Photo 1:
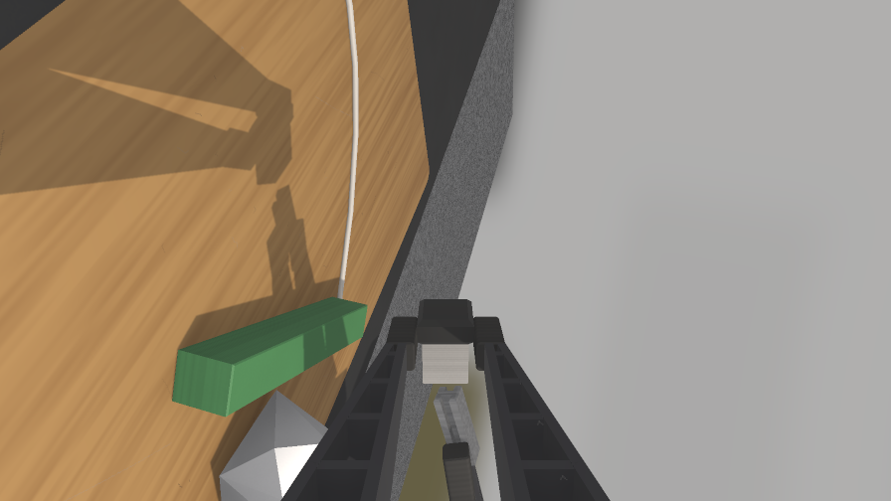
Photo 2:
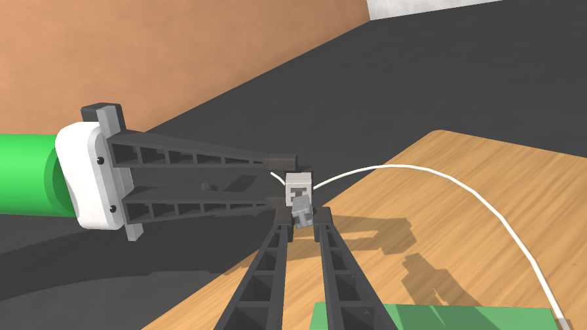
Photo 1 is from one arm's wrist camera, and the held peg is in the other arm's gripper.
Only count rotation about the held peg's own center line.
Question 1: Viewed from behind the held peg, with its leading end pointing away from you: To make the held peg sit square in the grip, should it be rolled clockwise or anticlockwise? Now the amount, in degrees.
Clockwise, 16 degrees
